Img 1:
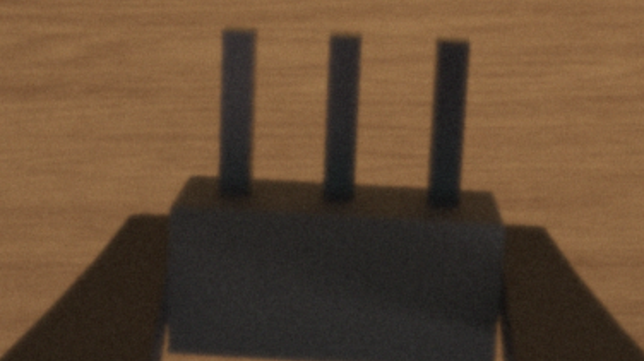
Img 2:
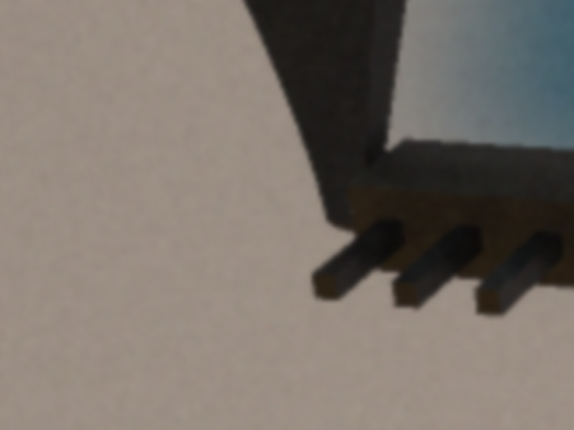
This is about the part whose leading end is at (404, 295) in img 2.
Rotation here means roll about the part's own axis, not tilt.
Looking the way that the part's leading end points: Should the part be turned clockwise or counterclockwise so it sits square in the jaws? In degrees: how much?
clockwise, 2°
